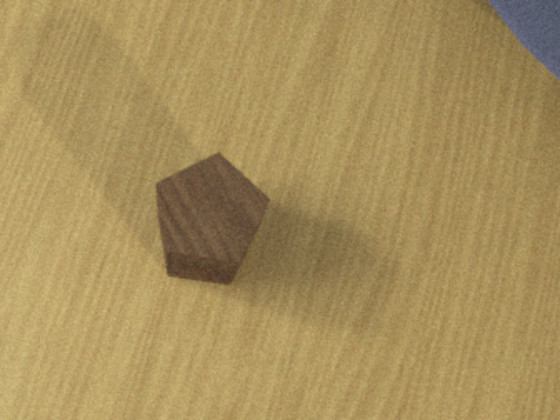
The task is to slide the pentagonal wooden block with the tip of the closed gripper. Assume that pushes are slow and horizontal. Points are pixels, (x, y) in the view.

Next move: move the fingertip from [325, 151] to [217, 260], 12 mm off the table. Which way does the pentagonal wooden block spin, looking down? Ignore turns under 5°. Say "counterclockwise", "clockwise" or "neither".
clockwise
